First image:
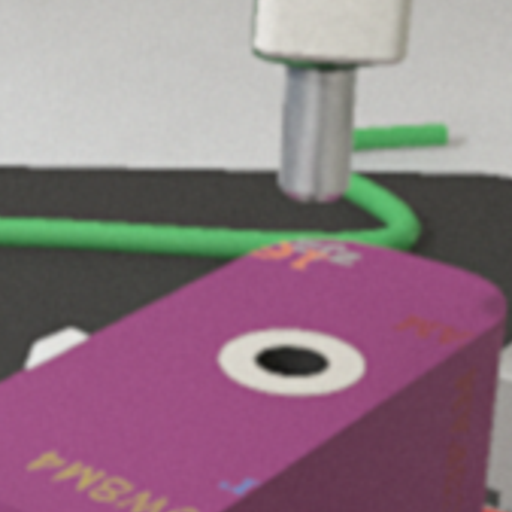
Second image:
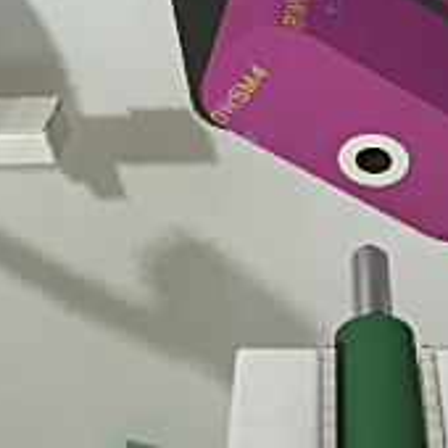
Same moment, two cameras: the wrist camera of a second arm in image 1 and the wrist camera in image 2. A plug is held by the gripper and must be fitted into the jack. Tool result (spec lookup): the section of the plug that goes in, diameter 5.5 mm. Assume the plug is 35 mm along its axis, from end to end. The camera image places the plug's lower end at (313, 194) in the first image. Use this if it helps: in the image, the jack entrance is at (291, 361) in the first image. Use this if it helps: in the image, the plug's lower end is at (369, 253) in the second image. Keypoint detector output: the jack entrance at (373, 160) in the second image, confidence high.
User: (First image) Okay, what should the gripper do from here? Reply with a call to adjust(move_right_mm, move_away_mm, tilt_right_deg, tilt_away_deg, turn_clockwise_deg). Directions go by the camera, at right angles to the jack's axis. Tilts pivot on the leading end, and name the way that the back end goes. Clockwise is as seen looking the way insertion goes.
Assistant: adjust(-0.9, 0.5, 0, -4, 0)
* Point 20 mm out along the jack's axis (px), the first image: (305, 125)
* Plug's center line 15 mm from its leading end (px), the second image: (376, 375)
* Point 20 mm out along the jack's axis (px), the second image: (373, 288)
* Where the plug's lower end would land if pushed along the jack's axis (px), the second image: (369, 164)
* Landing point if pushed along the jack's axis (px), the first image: (303, 365)
